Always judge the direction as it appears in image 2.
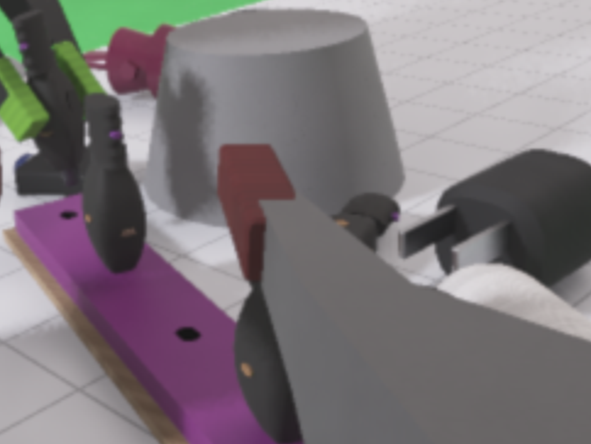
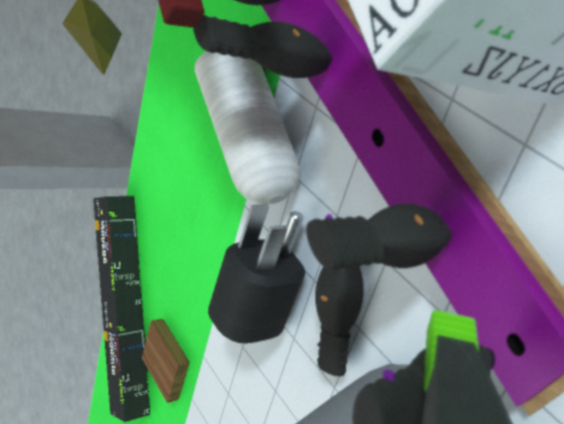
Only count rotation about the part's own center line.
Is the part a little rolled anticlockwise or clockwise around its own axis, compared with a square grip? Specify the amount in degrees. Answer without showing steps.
23° anticlockwise

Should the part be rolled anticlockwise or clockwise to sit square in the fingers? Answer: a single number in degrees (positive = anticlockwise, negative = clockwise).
-23
